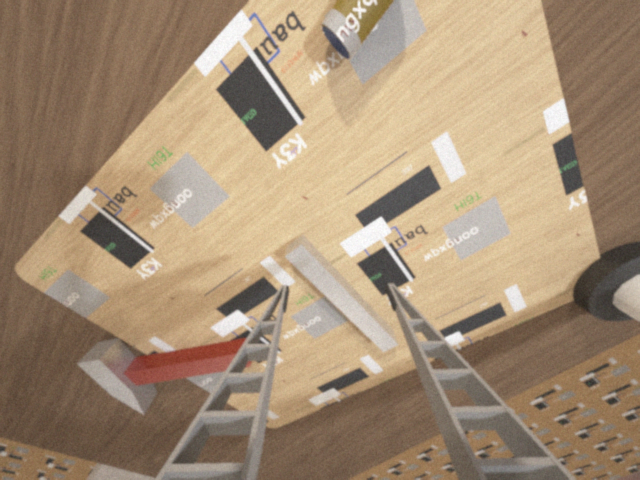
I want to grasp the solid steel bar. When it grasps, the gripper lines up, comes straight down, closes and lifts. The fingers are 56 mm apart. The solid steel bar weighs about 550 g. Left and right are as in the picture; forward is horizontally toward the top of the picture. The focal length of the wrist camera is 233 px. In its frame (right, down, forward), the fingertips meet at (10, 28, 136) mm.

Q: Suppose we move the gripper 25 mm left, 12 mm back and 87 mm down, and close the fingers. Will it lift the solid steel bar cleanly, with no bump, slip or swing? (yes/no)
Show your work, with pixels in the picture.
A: Open fingertips: (273, 239) and (332, 238)
Their height above the table: 8 mm
Way in: clear.
The fingers overlap it by 13 mm from their tips.
They meet a corner or a slope.
That's too steep for friction to hold.
Answer: no

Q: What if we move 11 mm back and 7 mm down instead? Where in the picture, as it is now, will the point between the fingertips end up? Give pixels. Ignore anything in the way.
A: (335, 293)

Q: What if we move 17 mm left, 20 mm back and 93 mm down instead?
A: (311, 243)

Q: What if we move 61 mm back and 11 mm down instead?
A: (333, 343)

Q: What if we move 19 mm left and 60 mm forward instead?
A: (300, 185)
